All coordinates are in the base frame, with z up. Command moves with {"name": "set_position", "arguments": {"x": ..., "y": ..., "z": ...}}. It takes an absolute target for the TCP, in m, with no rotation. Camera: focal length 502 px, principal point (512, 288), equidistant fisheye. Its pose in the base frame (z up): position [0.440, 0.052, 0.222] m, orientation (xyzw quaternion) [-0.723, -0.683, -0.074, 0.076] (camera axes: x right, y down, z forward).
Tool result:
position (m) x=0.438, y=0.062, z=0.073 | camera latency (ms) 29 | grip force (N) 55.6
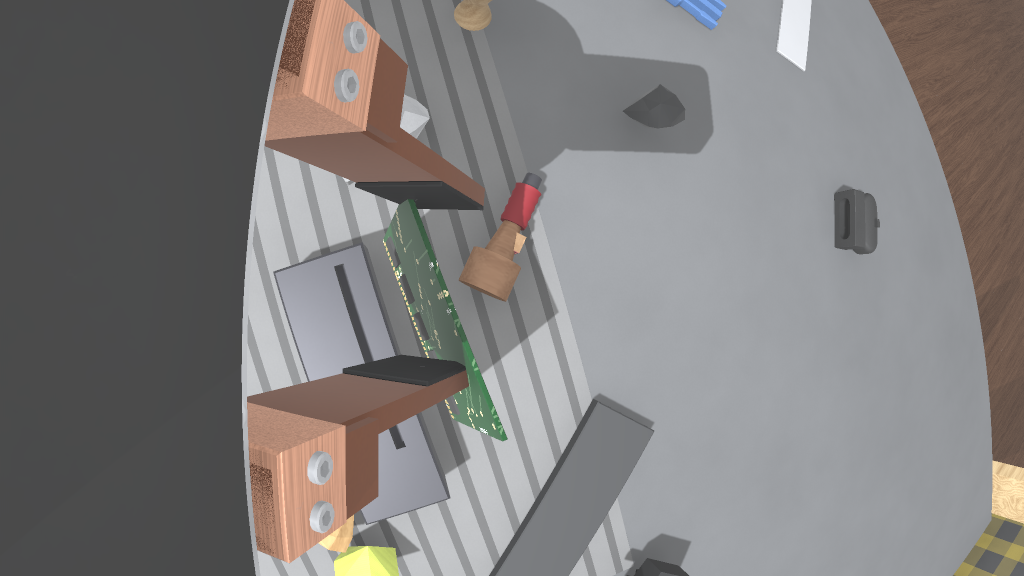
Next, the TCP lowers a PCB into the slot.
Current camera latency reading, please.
29 ms

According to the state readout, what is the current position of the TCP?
x=0.438, y=0.062, z=0.073

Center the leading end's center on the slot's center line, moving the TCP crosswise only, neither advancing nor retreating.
{"name": "set_position", "arguments": {"x": 0.448, "y": 0.042, "z": 0.073}}

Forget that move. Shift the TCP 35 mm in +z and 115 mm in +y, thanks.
{"name": "set_position", "arguments": {"x": 0.438, "y": 0.177, "z": 0.108}}
